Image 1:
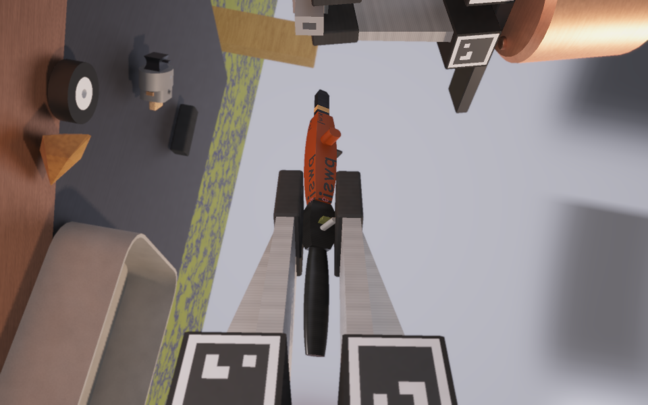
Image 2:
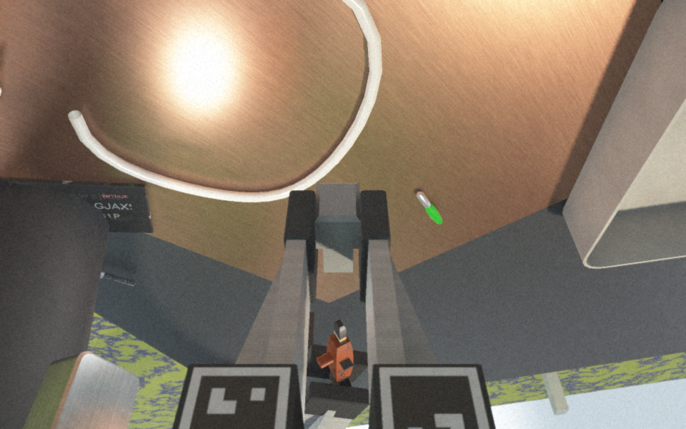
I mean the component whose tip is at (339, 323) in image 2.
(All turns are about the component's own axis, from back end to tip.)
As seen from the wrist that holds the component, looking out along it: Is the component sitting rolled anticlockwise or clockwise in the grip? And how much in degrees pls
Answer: Clockwise, 29 degrees

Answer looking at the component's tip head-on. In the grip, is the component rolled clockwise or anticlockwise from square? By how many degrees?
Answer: Anticlockwise, 29 degrees

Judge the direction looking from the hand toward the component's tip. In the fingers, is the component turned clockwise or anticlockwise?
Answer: Clockwise

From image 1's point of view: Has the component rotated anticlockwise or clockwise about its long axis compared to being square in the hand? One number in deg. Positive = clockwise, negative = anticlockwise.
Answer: 29
